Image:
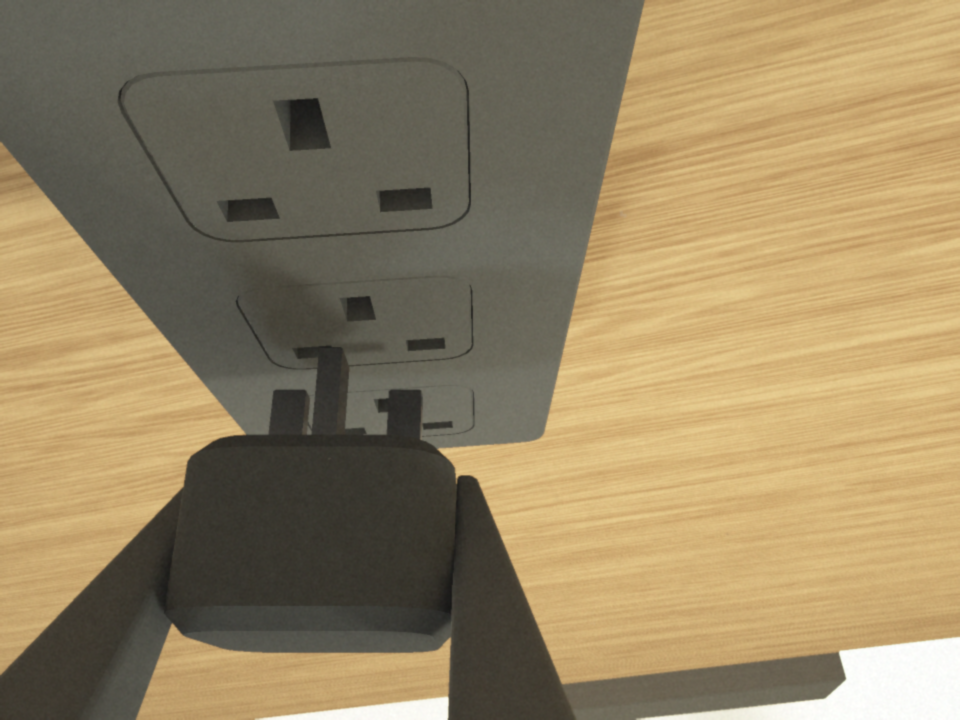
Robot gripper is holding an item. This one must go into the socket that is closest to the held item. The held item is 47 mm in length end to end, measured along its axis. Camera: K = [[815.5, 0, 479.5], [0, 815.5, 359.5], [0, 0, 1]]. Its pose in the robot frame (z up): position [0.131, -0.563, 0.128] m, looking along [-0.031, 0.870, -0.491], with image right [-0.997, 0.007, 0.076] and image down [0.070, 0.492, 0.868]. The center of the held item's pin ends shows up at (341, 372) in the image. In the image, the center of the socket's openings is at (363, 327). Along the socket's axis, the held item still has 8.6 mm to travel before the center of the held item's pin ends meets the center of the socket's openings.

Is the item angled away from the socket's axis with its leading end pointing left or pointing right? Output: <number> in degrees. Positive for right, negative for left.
4.5
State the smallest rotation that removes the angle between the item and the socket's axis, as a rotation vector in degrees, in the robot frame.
[-1, -4, 0]
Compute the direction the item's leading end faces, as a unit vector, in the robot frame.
[-0.08, -0.09, -0.99]
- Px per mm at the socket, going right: 5.4
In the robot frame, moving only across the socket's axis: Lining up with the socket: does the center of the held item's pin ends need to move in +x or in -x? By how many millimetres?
-x, 4.3 mm
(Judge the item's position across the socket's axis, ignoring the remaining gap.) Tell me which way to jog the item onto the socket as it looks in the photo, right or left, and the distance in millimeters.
Right, 4.2 millimeters
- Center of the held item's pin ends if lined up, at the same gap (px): (364, 370)
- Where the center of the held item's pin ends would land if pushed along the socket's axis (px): (341, 330)
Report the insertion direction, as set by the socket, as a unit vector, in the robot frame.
[0.00, -0.11, -0.99]
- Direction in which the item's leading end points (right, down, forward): [0.00, -0.91, 0.41]
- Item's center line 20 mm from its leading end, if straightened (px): (342, 479)
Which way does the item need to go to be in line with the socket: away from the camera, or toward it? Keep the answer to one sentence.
It needs to go toward the camera.
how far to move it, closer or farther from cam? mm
closer, 1.0 mm
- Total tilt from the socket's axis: 4.5°
